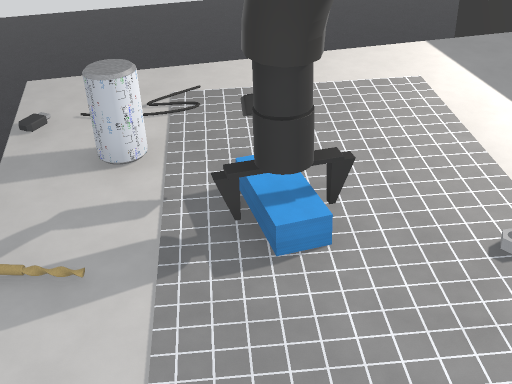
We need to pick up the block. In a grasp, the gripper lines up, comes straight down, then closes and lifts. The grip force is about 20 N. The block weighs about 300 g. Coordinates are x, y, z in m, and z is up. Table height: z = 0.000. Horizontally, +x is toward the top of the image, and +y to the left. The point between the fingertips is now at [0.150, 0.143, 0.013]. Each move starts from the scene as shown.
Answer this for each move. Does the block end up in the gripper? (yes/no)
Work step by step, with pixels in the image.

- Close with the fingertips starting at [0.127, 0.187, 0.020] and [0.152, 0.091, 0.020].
Open fingertips: [243, 217] and [332, 201]
Their height above the table: 0.020 m
Way in: clear.
The fingers overlap it by 0.017 m from their tips.
Width at the pads: 0.060 m
Once gripped, the pads press on it head-on.
Weight: about 300 g
Center of mass: [280, 198], 0.027 m horizontally from the middle of where it's gripped
The pads can hold that.
Answer: yes

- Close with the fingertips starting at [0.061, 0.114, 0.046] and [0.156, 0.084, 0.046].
Open fingertips: [318, 231] and [339, 179]
Their height above the table: 0.046 m
Way in: clear.
Between the pads: nothing. They close 0.009 m short of it.
Answer: no

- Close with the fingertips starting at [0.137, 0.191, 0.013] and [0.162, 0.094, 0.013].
Open fingertips: [239, 217] and [328, 202]
Their height above the table: 0.013 m
Way in: clear.
The fingers overlap it by 0.024 m from their tips.
Width at the pads: 0.060 m
Once gripped, the pads press on it head-on.
Weight: about 300 g
Center of mass: [280, 198], 0.016 m horizontally from the middle of where it's gripped
The pads can hold that.
Answer: yes

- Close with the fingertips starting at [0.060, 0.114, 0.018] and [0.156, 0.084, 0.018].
Open fingertips: [317, 256] and [337, 202]
Their height above the table: 0.018 m
Way in: clear.
The fingers overlap it by 0.020 m from their tips.
They meet a corner or a slope.
That's too steep for friction to hold.
Answer: no

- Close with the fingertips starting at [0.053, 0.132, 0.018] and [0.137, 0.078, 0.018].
Open fingertips: [299, 261] and [345, 211]
Their height above the table: 0.018 m
Way in: clear.
The fingers overlap it by 0.019 m from their tips.
They meet a corner or a slope.
That's too steep for friction to hold.
Answer: no

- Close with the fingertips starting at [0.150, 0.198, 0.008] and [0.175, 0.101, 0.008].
Open fingertips: [234, 215] and [320, 200]
Their height above the table: 0.008 m
Way in: clear.
The fingers overlap it by 0.029 m from their tips.
Width at the pads: 0.060 m
Once gripped, the pads press on it head-on.
Weight: about 300 g
Center of mass: [280, 198], 0.002 m horizontally from the middle of where it's gripped
The pads can hold that.
Answer: yes

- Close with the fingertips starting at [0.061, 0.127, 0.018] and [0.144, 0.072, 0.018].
Open fingertips: [304, 256] and [350, 207]
Their height above the table: 0.018 m
Way in: clear.
The fingers overlap it by 0.019 m from their tips.
They meet a corner or a slope.
That's too steep for friction to hold.
Answer: no

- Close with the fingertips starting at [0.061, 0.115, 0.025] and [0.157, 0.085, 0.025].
Open fingertips: [317, 249] and [337, 195]
Their height above the table: 0.025 m
Way in: clear.
The fingers overlap it by 0.012 m from their tips.
They meet a corner or a slope.
That's too steep for friction to hold.
Answer: no
